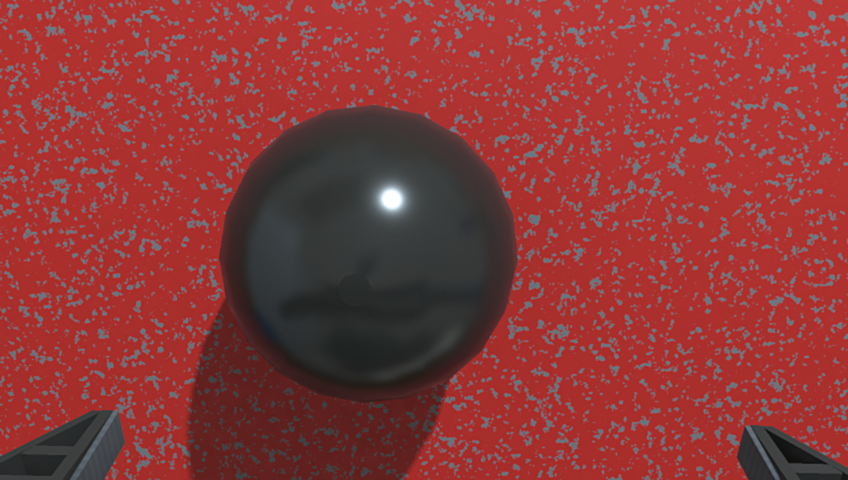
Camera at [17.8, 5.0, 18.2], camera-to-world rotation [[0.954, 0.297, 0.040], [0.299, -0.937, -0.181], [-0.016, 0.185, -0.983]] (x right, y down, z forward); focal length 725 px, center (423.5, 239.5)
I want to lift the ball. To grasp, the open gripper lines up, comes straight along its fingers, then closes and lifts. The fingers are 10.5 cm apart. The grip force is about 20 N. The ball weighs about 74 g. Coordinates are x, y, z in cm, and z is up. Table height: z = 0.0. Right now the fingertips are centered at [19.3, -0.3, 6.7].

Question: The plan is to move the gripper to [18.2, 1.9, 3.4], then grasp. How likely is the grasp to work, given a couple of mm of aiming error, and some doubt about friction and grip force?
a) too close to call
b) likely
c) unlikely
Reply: b
